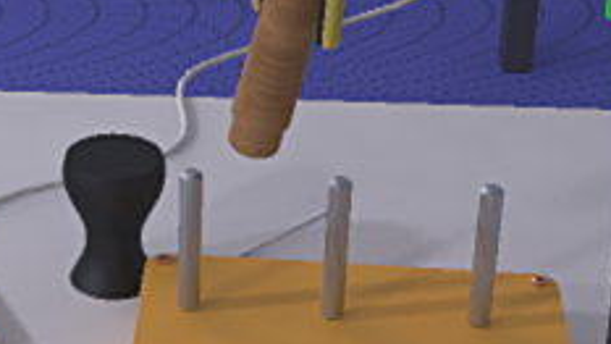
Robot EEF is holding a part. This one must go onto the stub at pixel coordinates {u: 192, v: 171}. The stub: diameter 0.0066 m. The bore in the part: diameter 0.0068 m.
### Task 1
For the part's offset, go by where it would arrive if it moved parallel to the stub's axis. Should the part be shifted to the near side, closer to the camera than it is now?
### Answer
Yes
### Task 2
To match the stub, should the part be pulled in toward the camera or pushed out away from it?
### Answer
Pulled in
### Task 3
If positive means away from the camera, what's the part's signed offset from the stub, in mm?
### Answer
+5 mm
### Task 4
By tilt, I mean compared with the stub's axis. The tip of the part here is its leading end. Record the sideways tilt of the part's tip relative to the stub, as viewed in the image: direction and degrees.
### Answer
Left, 10°
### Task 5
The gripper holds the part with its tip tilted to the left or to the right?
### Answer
The tip is tilted to the left.
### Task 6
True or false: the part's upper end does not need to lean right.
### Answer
true
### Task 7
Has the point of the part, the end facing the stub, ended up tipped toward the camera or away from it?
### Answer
Away from it
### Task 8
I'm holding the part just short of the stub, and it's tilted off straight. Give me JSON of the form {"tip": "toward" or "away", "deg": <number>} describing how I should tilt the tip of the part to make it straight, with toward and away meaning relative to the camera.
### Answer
{"tip": "toward", "deg": 14}
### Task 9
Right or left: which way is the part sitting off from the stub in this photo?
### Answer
right
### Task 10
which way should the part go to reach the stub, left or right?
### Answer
left
